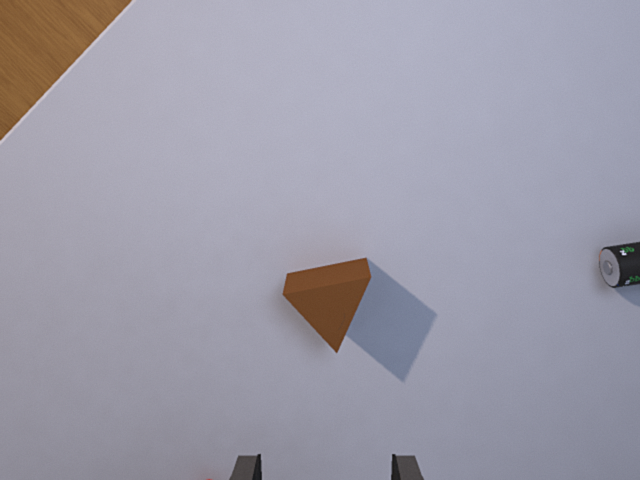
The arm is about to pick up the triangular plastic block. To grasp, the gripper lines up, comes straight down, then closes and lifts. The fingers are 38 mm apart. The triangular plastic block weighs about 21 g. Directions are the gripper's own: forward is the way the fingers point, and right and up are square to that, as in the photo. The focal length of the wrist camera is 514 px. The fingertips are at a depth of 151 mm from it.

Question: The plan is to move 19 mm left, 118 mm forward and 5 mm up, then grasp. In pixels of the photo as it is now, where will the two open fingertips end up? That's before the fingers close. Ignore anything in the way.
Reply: (252, 302) and (326, 302)

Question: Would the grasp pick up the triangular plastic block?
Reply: No.

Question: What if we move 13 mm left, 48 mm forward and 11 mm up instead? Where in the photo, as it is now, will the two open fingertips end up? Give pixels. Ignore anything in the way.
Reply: (240, 358) and (341, 358)

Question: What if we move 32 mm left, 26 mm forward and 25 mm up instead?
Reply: (172, 352) and (286, 352)
